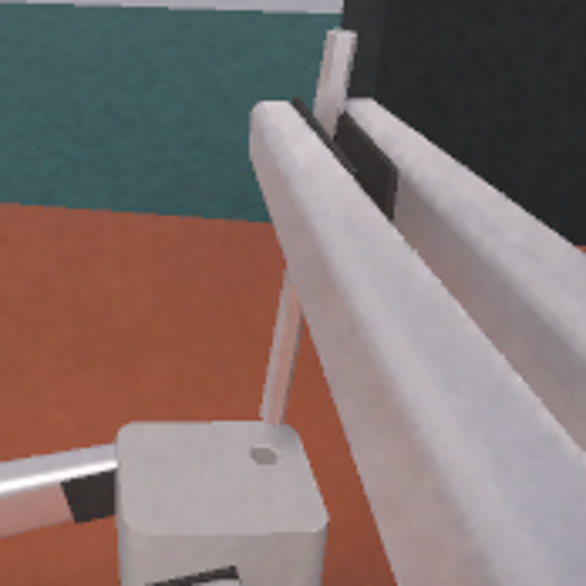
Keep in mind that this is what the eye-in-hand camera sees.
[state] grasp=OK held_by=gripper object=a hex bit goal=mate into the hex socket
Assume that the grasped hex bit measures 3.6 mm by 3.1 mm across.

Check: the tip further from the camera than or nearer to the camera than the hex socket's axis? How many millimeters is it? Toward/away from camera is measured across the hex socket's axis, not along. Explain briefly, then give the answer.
Tip at [272, 419], hex socket at [264, 453]
Gap along the axis ≈ 8.3 mm
Pushed straight in, it lands at [268, 466]
Its miss has a component of 11.6 px nearer to the camera
Scale that way ≈ 4.62 px/mm
Offset = 11.6 / 4.62 = 2.5 mm
So: Nearer, 2.5 mm
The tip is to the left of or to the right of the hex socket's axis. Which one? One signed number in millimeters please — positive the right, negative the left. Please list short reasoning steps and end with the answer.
Tip at [272, 419], hex socket at [264, 453]
Gap along the axis ≈ 8.3 mm
Pushed straight in, it lands at [268, 466]
Its miss has a component of 5.2 px to the right
Scale that way ≈ 7.09 px/mm
Offset = 5.2 / 7.09 = 0.7 mm
So: 0.7
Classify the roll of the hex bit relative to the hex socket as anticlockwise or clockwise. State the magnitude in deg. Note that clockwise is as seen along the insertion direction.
Unclear from this view: probably between 24° clockwise and 24° anticlockwise. A closer look or another angle would help.
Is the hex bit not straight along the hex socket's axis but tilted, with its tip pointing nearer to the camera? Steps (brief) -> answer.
If it were straight, the hex bit would be seen about 53° from end-on
It's seen about 55° from end-on
Its rear end leans 55 - 53 = 2° further from the camera, so its tip points nearer to the camera
So: Yes
